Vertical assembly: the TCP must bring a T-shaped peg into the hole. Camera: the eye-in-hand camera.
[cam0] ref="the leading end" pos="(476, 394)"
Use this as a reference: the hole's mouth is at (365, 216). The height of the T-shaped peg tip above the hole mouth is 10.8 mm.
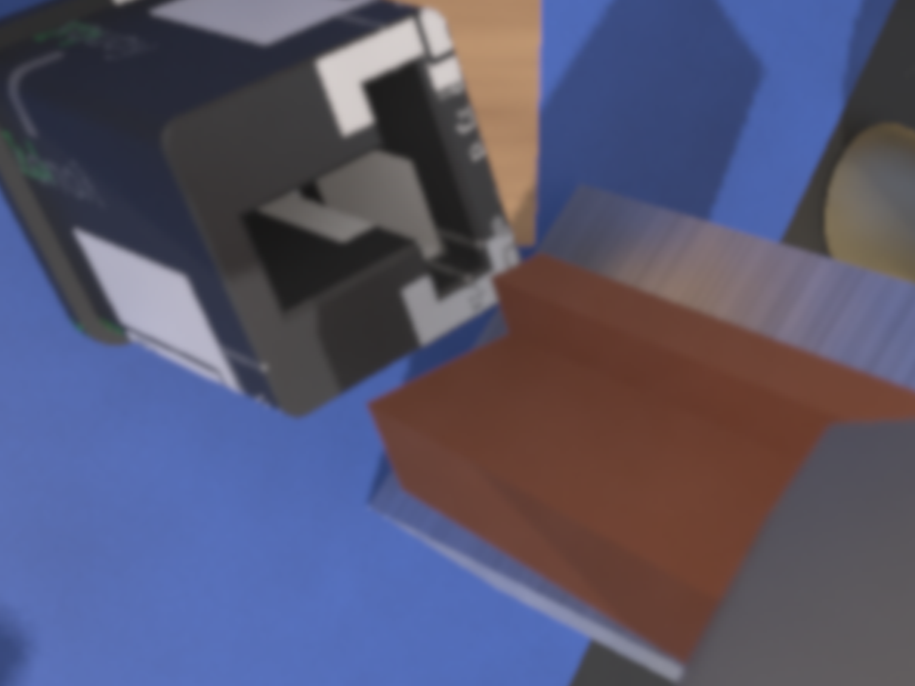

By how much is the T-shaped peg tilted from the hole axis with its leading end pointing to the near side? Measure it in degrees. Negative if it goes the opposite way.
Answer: -9
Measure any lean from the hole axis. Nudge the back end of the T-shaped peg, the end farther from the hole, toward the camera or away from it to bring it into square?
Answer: Away from it
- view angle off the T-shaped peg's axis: 32°
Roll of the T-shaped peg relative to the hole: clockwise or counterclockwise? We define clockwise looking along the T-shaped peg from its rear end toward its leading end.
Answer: clockwise
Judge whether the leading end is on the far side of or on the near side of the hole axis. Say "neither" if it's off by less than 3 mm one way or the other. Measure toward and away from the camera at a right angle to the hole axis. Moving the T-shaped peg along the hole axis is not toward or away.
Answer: far side
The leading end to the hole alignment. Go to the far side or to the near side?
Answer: near side
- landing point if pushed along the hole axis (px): (416, 369)
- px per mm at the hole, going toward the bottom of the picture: 9.4
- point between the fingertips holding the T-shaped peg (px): (907, 551)
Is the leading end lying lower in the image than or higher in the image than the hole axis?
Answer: lower
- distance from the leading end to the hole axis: 18.8 mm
